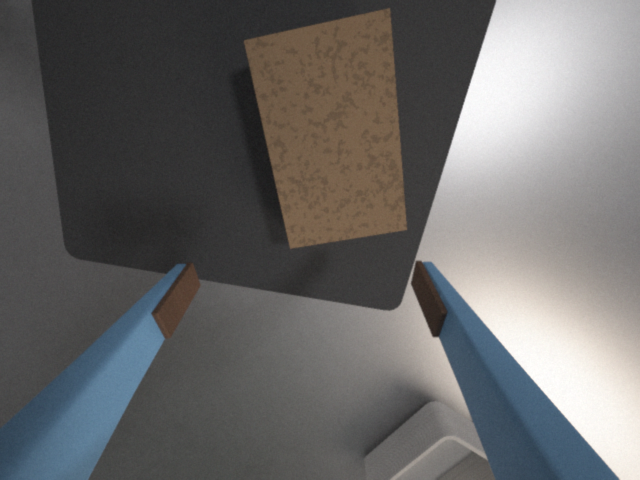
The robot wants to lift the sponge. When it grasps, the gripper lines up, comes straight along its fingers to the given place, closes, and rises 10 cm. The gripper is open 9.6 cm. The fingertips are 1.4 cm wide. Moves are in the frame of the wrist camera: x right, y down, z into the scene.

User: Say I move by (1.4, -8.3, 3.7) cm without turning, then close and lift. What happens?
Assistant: It's held firmly, and lifts cleanly.
